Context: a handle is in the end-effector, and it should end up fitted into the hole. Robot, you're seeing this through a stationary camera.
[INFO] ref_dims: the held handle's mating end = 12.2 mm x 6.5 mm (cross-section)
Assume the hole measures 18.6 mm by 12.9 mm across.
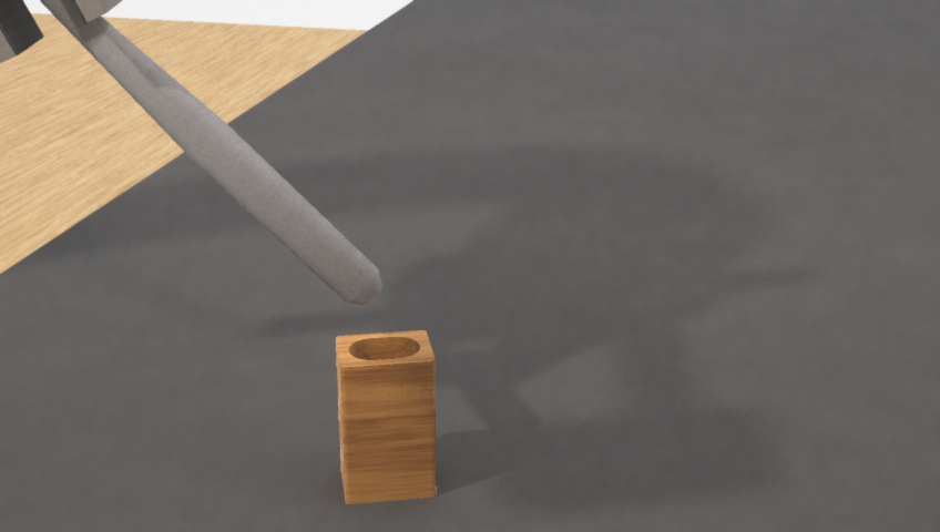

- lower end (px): x=371, y=295
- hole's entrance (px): x=384, y=348
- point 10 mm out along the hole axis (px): x=383, y=313
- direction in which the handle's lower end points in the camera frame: [0.66, 0.66, 0.37]
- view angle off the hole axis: 63.9°
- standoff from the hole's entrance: 12.8 mm
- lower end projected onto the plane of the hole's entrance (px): x=373, y=340
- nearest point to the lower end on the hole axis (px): x=383, y=303

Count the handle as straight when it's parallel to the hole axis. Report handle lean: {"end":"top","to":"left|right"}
{"end":"top","to":"left"}

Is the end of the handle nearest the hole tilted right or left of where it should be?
right

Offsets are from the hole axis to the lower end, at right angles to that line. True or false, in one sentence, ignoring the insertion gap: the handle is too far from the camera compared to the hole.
True, it is too far from the camera.

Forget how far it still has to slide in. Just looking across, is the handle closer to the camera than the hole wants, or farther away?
farther away

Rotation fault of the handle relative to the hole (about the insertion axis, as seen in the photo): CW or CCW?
CW

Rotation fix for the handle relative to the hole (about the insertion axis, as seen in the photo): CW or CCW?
CCW

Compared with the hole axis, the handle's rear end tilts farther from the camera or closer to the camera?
closer

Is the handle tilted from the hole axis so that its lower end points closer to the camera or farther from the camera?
farther
